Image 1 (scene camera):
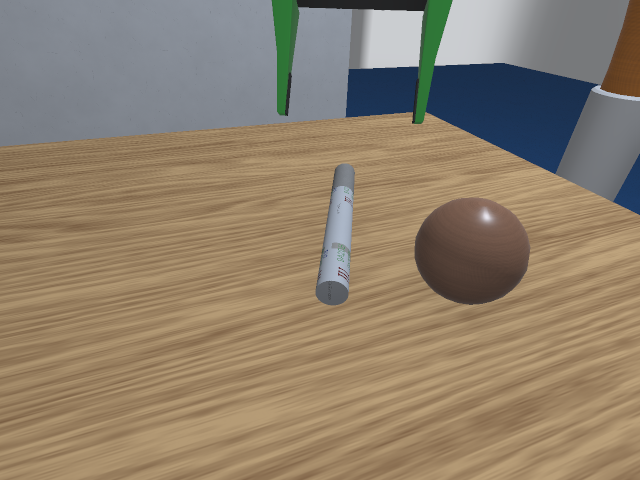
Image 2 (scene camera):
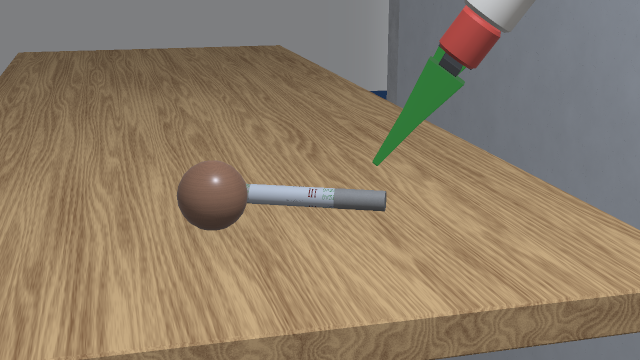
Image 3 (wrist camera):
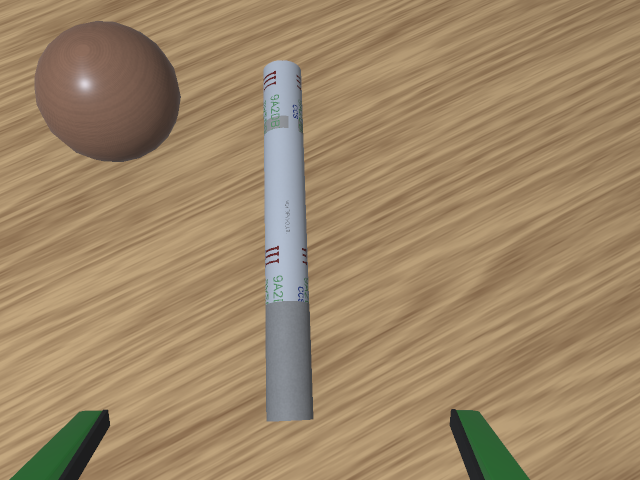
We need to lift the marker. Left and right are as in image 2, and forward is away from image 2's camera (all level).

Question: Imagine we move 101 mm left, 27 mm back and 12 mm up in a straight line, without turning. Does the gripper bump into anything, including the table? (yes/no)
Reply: no
